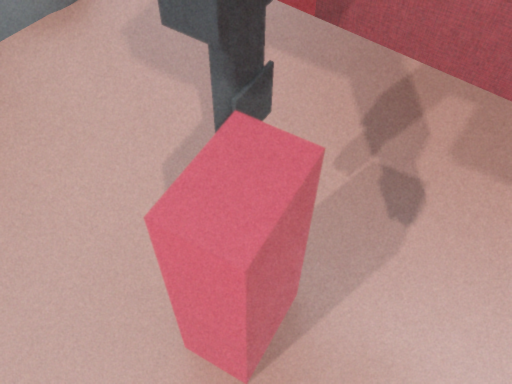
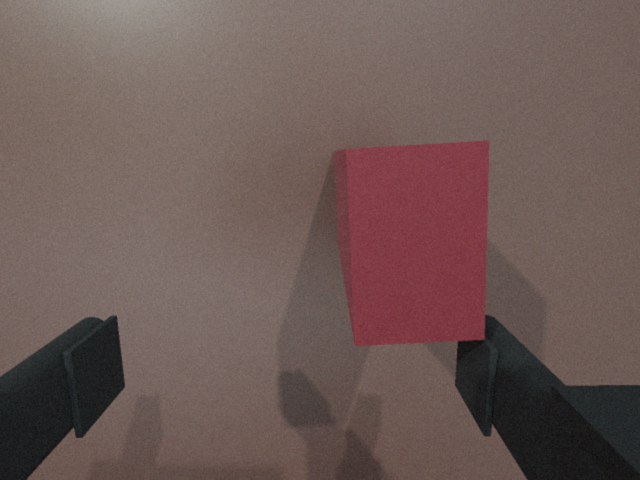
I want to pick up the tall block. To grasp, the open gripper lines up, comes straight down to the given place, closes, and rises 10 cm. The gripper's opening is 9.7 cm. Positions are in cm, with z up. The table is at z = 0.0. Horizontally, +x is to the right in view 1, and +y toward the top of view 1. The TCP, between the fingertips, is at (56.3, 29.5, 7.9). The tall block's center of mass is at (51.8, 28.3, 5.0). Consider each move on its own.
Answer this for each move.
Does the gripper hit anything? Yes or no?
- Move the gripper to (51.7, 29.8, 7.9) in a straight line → No
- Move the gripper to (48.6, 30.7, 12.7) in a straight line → No
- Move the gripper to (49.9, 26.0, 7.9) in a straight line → No
